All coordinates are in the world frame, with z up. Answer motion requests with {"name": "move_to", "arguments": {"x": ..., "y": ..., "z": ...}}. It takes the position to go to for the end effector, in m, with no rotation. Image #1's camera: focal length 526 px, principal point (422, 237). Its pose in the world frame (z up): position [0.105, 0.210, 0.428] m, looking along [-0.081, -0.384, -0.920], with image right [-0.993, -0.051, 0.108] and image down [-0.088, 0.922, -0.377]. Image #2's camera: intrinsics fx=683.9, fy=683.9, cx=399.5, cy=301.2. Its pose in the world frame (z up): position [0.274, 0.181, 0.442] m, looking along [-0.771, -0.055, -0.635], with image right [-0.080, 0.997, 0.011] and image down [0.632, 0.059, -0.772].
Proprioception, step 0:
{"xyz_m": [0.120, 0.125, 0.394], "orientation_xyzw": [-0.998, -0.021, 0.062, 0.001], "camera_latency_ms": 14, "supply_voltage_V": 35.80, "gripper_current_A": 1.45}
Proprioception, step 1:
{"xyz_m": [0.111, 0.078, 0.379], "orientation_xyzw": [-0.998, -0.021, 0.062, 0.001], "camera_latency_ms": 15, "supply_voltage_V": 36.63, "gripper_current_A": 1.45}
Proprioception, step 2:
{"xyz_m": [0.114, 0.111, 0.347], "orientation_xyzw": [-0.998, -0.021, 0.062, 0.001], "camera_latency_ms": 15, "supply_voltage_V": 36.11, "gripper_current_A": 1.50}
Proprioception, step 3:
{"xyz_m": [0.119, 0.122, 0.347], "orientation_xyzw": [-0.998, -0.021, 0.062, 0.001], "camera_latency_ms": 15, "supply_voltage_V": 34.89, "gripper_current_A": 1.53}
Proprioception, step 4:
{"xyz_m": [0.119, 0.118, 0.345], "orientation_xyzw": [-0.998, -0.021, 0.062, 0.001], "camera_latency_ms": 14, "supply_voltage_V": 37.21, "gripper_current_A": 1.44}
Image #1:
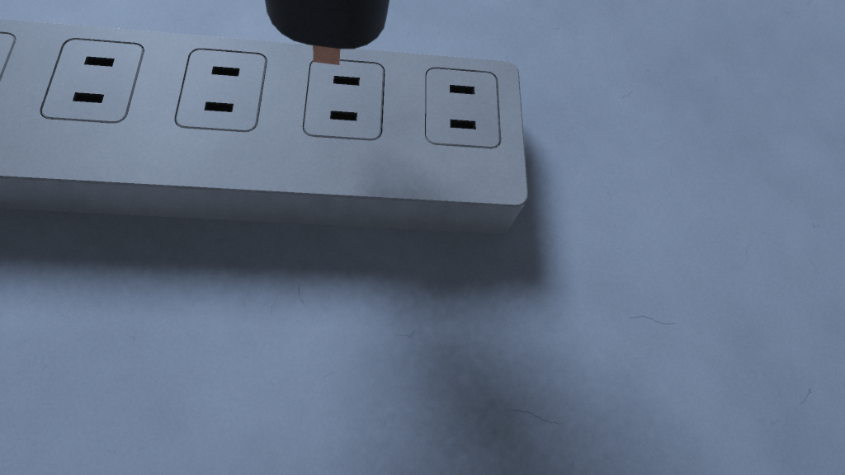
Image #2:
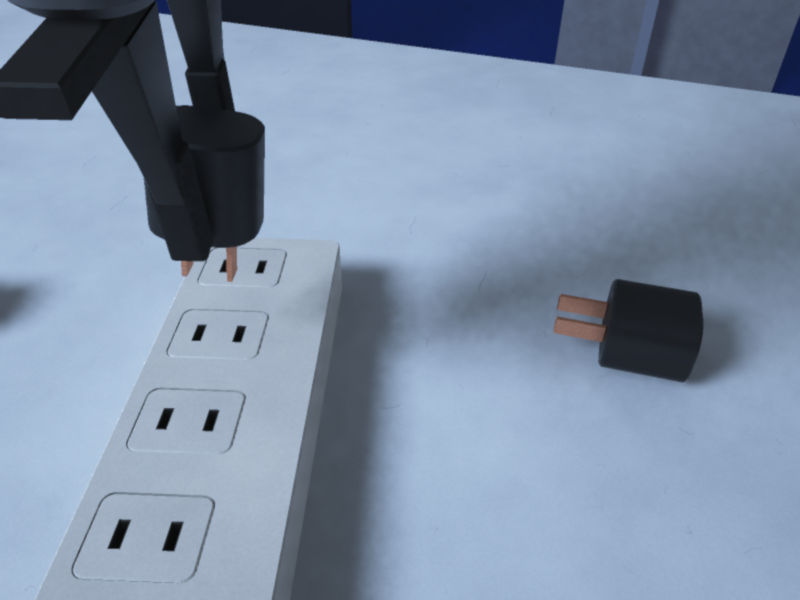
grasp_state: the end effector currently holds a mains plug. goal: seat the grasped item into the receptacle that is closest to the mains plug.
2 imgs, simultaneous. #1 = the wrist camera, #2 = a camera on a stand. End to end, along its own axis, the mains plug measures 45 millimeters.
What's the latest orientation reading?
[-0.998, -0.021, 0.062, 0.001]
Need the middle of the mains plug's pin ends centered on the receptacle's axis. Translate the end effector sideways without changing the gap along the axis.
{"name": "move_to", "arguments": {"x": 0.116, "y": 0.116, "z": 0.345}}
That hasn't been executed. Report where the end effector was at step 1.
[0.111, 0.078, 0.379]
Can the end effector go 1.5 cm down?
{"name": "move_to", "arguments": {"x": 0.119, "y": 0.118, "z": 0.330}}
